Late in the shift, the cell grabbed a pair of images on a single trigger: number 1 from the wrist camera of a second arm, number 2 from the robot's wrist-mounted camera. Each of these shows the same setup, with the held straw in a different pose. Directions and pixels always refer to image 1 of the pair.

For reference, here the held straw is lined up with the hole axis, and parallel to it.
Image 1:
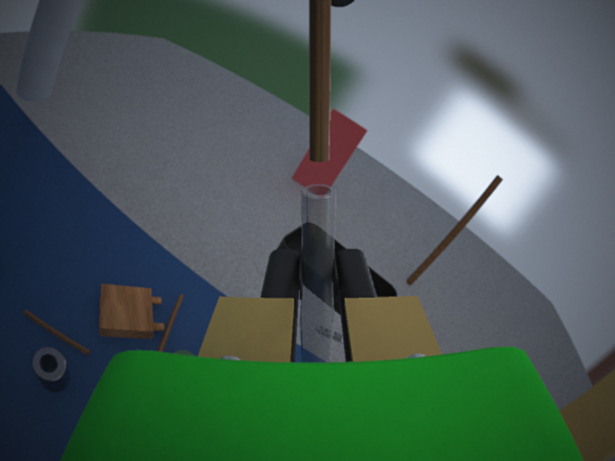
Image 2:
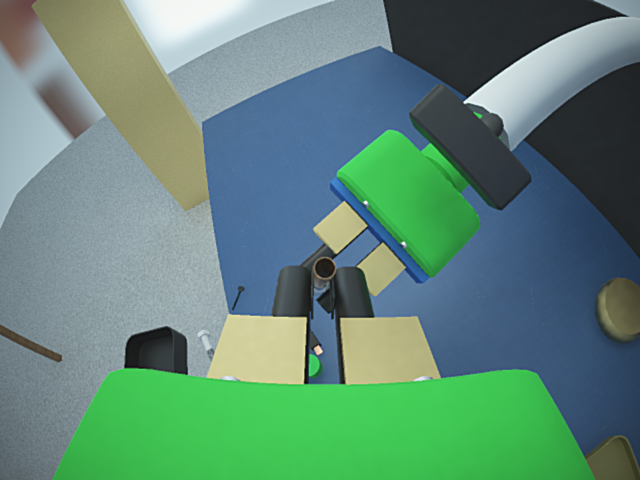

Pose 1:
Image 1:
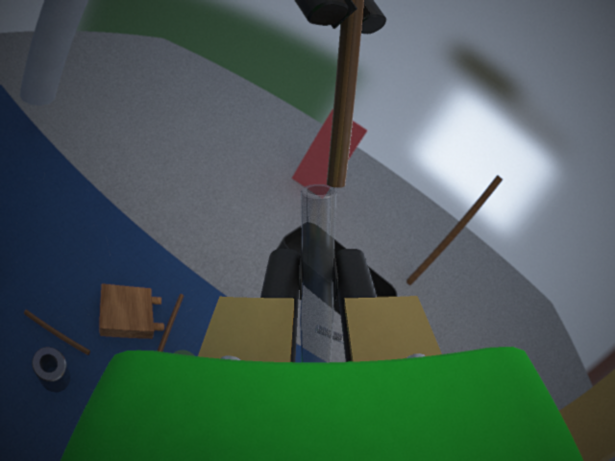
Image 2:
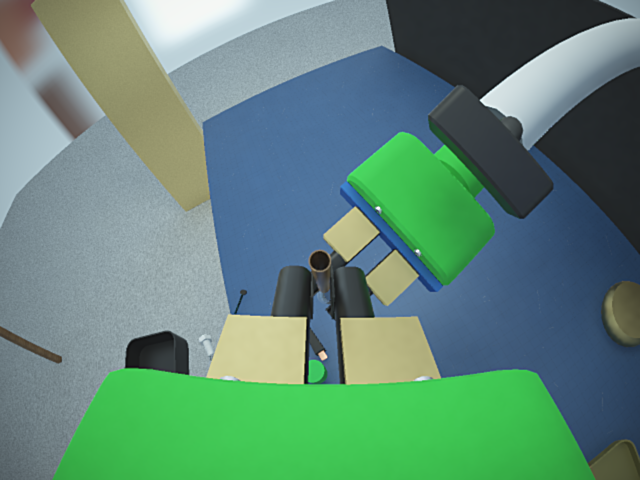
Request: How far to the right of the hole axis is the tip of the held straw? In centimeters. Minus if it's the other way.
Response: 0.51

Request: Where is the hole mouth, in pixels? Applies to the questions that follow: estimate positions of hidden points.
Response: (318, 190)

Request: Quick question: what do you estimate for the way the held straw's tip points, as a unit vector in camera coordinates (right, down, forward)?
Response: [-0.07, 0.86, 0.50]
